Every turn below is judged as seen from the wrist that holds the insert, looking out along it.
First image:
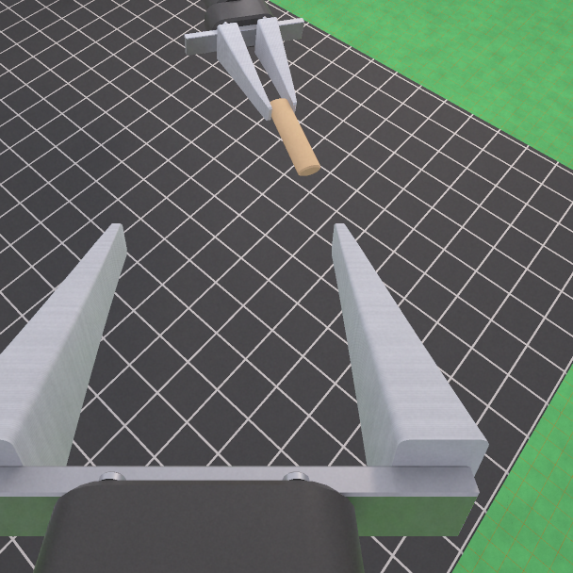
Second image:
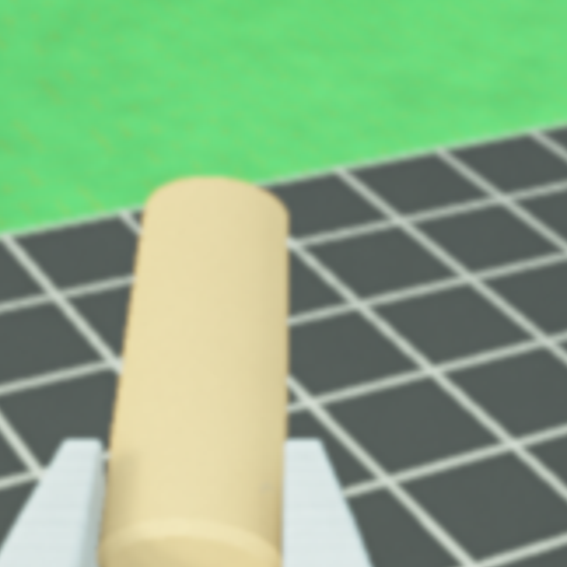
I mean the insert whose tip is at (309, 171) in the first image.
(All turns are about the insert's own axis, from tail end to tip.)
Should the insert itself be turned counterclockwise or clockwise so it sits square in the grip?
Counterclockwise
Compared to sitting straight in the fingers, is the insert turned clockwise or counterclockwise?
Clockwise
